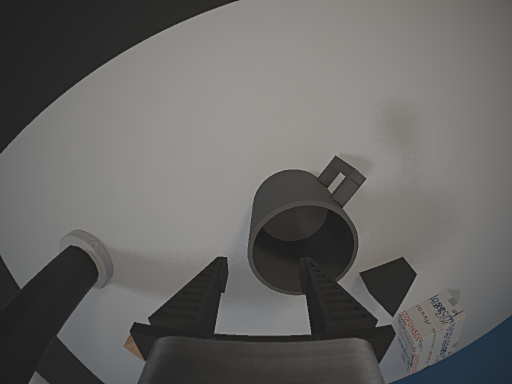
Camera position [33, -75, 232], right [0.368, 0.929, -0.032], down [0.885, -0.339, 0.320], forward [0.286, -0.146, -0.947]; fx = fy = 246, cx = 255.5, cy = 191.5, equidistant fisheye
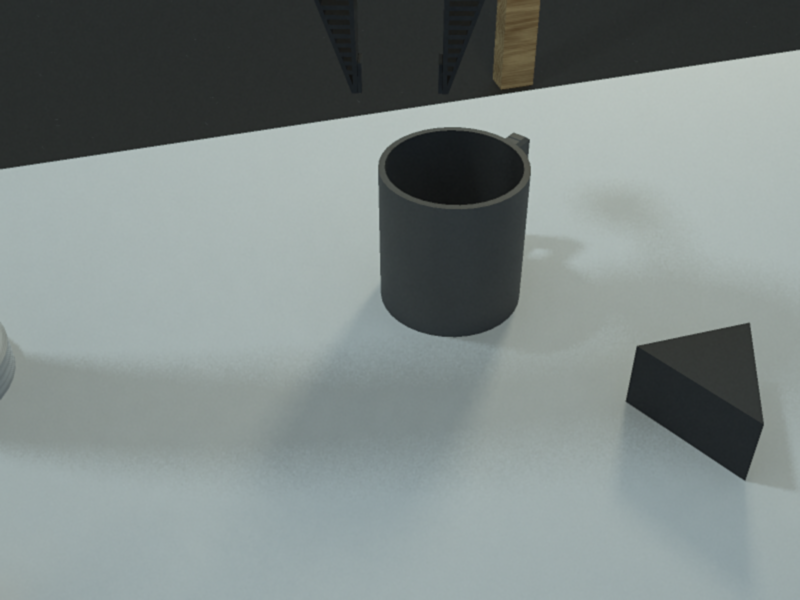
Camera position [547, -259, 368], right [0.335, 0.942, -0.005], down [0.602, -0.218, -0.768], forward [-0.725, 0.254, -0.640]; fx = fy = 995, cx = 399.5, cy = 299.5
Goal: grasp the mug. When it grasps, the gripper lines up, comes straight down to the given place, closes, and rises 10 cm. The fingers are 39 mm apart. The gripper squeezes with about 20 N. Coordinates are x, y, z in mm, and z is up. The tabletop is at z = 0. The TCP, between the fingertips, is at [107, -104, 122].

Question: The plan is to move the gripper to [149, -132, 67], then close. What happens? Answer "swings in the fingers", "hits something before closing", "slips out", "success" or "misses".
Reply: hits something before closing

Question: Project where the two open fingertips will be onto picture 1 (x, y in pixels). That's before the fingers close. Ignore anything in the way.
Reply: [226, 274] and [273, 274]

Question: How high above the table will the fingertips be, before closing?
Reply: 67 mm

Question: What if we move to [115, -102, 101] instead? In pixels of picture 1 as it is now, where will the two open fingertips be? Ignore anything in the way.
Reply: [240, 254] and [301, 254]

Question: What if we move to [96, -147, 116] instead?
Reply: [159, 262] and [220, 266]

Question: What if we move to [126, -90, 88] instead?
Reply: [263, 251] and [318, 251]

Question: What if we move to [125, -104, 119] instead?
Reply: [241, 284] and [306, 284]

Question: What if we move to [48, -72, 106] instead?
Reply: [242, 137] and [318, 138]

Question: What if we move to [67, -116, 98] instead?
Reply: [186, 193] and [251, 193]

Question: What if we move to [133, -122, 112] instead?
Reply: [221, 293] and [281, 294]

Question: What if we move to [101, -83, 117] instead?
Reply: [260, 240] and [331, 239]
